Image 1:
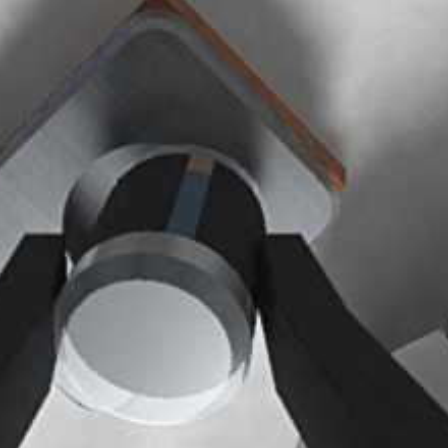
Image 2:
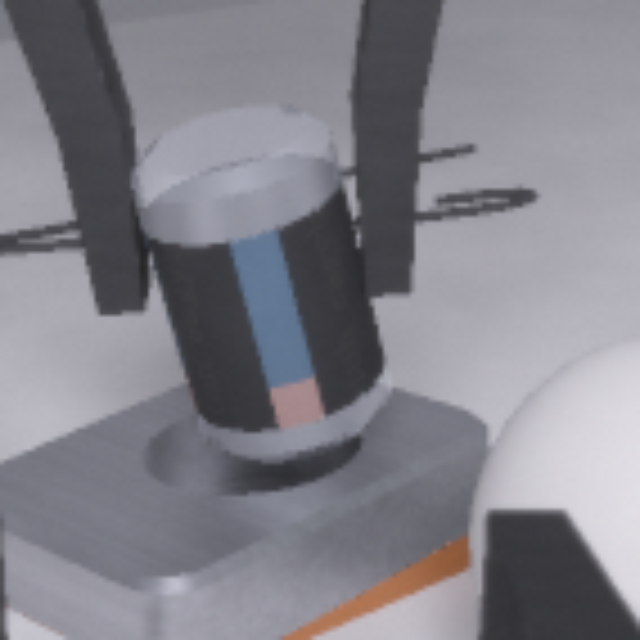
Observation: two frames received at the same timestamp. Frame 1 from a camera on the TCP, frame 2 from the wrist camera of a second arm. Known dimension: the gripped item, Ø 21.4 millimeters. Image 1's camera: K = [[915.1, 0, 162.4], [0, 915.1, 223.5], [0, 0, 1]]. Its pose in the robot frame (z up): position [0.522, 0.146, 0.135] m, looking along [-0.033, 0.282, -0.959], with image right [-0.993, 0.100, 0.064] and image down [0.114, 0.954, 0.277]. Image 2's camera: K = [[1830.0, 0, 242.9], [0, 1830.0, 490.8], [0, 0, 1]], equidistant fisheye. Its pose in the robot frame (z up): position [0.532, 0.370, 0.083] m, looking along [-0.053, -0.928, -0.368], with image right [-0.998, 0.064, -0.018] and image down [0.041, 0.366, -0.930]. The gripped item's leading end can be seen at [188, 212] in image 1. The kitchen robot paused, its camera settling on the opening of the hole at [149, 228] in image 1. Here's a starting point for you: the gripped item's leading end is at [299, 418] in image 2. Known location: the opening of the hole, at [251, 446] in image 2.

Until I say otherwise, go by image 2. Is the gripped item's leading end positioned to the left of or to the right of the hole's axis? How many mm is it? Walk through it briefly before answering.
Leading end at [299, 418], hole at [251, 446]
Gap along the axis ≈ 1.7 mm
Pushed straight in, it lands at [300, 432]
Its miss has a component of 49.8 px to the right
Scale that way ≈ 9.09 px/mm
Offset = 49.8 / 9.09 = 5.5 mm
=> 5.5 mm right
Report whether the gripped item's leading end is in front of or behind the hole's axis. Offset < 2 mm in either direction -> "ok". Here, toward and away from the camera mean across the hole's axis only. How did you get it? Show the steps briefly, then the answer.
Image 2: leading end at [299, 418], hole at [251, 446]
Image 1: leading end at [188, 212], hole at [149, 228]
Let g be the gap along the axis, d the offset away from image 2's camera, and s the offset to the right in image 2
s ≈ 5.5 mm
In image 2 it looks 2.6 mm out along the axis: 0.91 g + 0.41 d - 0.01 s = 2.6
In image 1 it looks -2.4 mm out along the axis: 0.35 g - 0.93 d - 0.11 s = -2.4
Solving: g = 1.8 mm, d = 2.6 mm
=> Behind
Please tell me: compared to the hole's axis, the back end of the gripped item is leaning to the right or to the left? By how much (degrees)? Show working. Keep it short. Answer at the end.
Leading end at [299, 418]
30 mm back along its center line: [233, 171]
If it were straight, that would be at [275, 155]
The difference has a component of 42.9 px to the left
At about 9.65 px/mm, that's 42.9 / 9.65 = 4.4 mm
Its back end leans asin(4.4 / 30) = 8° that way, so its leading end points to the right
=> 8 deg left
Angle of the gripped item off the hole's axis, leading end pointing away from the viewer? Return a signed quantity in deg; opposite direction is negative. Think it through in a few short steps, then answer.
If it were straight, the gripped item would be seen about 67° from end-on
It's seen about 61° from end-on
Its back end leans 67 - 61 = 6° toward the viewer, so its leading end points away from the viewer
=> 6
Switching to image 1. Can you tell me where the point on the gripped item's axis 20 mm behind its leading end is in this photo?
[166, 286]
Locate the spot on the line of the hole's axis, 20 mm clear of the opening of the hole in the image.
[145, 287]
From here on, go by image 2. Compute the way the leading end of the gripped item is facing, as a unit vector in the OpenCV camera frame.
[0.24, 0.83, 0.51]
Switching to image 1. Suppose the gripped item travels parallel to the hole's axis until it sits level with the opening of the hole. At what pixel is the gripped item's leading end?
[188, 208]
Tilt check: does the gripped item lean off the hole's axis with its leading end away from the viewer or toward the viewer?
Toward
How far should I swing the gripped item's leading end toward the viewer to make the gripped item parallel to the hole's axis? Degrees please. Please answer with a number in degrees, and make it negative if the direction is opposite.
-6
